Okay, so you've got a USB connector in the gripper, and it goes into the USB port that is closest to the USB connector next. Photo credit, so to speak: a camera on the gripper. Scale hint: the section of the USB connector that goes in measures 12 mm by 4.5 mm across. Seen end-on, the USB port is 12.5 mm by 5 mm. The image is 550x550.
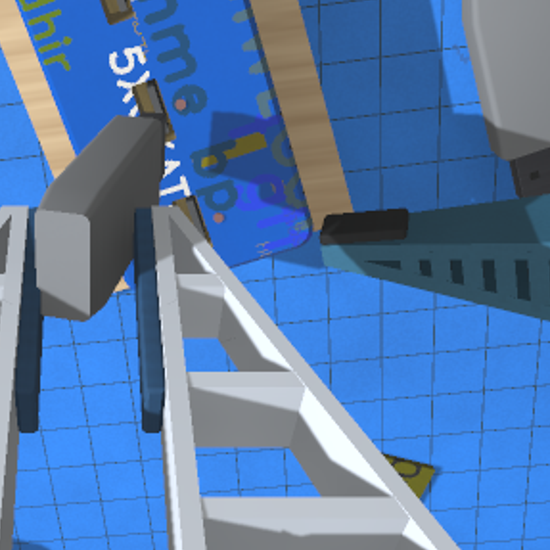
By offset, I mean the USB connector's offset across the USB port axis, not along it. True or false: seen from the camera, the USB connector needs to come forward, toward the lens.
True
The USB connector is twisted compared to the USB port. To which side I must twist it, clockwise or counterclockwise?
Counterclockwise
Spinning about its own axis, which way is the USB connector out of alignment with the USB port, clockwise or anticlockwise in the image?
It's out clockwise.
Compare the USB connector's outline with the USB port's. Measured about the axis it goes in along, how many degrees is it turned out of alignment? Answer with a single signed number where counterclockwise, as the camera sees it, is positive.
-20 degrees
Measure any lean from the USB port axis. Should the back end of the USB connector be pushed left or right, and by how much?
Right, 15°
